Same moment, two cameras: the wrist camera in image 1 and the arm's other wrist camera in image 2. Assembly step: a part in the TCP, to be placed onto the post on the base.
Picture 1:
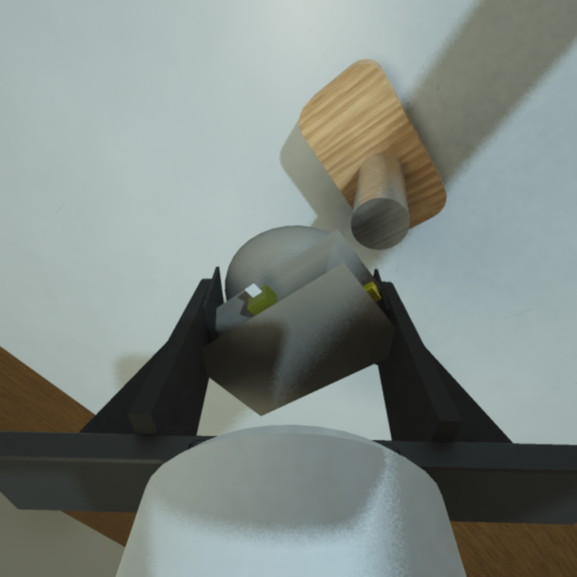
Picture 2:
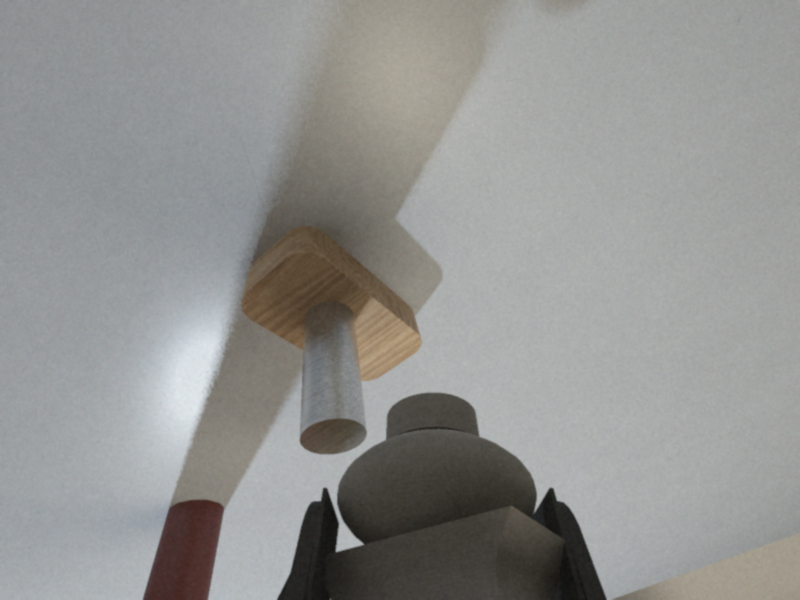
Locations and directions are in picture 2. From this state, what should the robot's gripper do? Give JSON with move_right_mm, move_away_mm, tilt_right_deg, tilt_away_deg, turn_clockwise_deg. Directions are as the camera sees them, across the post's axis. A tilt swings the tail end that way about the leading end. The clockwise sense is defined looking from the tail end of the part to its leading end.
{"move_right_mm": -32.1, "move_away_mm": 13.9, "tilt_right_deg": 10, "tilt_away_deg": -1, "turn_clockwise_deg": 0}
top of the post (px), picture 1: (379, 225)
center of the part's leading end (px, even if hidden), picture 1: (296, 258)
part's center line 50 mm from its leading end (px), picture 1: (295, 342)
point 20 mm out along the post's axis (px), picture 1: (379, 250)
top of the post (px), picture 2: (333, 437)
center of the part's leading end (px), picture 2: (431, 417)
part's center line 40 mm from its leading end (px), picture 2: (439, 574)
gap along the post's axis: 7.6 mm
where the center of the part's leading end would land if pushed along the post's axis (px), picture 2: (426, 397)
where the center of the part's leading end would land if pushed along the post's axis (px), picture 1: (299, 249)
